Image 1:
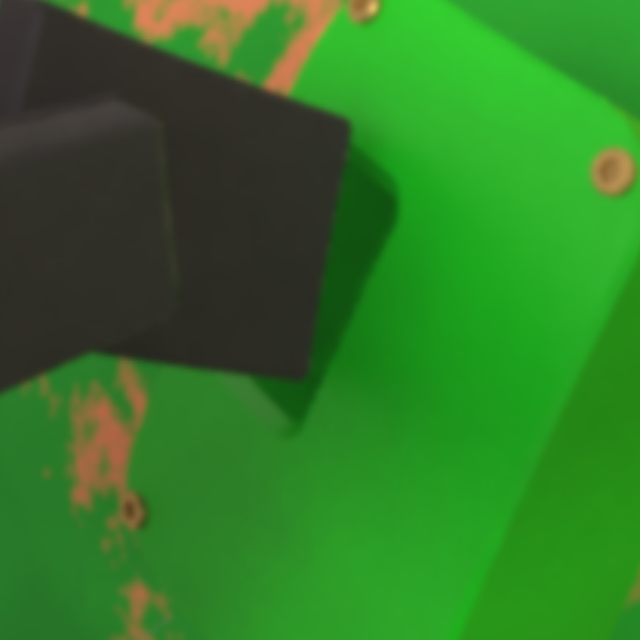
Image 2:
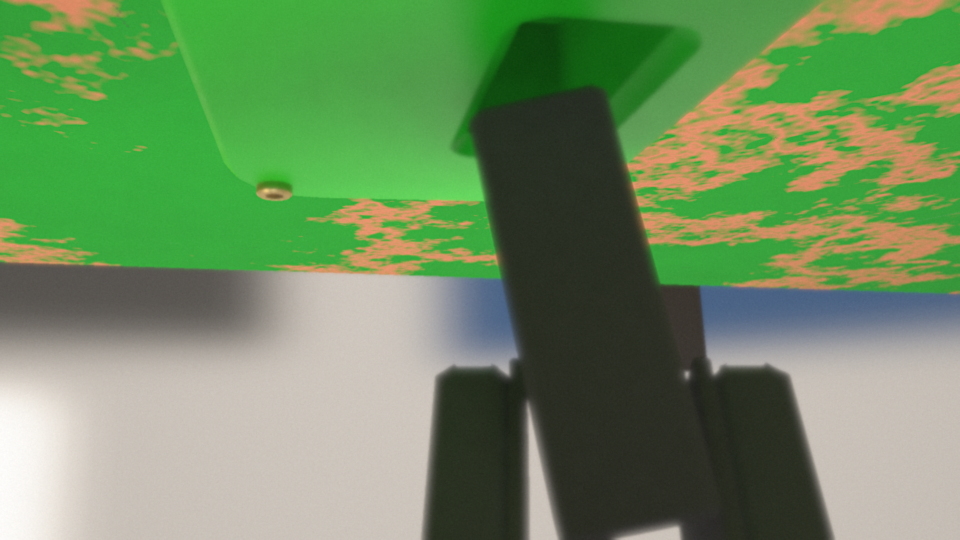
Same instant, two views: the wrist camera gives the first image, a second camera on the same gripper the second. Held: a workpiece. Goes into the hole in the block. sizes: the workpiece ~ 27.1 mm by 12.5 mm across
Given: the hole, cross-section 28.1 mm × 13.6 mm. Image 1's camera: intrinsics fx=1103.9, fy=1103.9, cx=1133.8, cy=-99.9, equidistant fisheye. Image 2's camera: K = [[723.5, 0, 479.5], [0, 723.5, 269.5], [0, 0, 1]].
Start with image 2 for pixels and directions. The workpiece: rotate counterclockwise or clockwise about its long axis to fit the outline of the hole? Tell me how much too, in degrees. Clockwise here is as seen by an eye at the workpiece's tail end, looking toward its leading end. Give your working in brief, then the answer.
Across its leading end, its midline runs from (485, 168) to (588, 145)
Matched to the hole, that would run from (486, 161) to (585, 152)
So it's rolled about 16° counterclockwise
Final answer: Clockwise, 16°

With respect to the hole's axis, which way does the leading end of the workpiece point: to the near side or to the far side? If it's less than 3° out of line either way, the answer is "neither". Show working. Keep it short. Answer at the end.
If it were straight, the workpiece would be seen about 70° from end-on
It's seen about 66° from end-on
Its tail end leans 70 - 66 = 4° to the near side, so its leading end points to the far side
Final answer: Far side

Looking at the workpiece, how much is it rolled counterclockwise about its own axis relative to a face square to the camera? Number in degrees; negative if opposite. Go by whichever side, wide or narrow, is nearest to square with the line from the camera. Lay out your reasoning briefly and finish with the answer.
Across its leading end, its midline runs from (485, 168) to (588, 145)
Square to the camera, that would run from (485, 170) to (588, 143)
So it's rolled about 5° clockwise
Final answer: -5

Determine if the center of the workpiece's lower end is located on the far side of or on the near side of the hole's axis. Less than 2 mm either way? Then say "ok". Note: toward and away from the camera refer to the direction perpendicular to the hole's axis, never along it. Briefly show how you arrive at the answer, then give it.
Image 2: leading end at (536, 157), hole at (557, 104)
Image 1: leading end at (298, 239), hole at (298, 281)
Let g be the gap along the axis, d the offset away from image 2's camera, and s the offset to the right in image 2
s ≈ -2.4 mm
In image 2 it looks 5.2 mm out along the axis: 0.92 g + 0.4 d + 0.01 s = 5.2
In image 1 it looks -4.1 mm across the axis (down is positive): -1.0 d - 0.06 s = -4.1
Solving: g = 3.8 mm, d = 4.2 mm
Final answer: Far side

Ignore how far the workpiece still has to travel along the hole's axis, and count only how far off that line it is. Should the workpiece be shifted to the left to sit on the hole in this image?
No

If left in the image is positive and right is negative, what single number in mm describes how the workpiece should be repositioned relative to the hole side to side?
-2.4 mm
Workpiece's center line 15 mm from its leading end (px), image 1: (180, 210)
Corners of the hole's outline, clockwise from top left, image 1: (318, 137), (392, 199), (287, 428), (217, 354)
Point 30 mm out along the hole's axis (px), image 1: (83, 213)
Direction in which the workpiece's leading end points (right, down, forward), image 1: [0.20, 0.38, 0.90]
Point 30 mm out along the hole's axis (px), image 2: (576, 408)
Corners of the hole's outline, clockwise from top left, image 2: (530, 27), (686, 39), (574, 155), (464, 151)
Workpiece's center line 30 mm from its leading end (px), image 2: (605, 443)
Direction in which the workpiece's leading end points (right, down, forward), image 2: [-0.20, -0.94, 0.28]
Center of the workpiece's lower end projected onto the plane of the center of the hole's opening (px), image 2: (534, 123)
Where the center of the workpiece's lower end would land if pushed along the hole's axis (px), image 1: (322, 247)
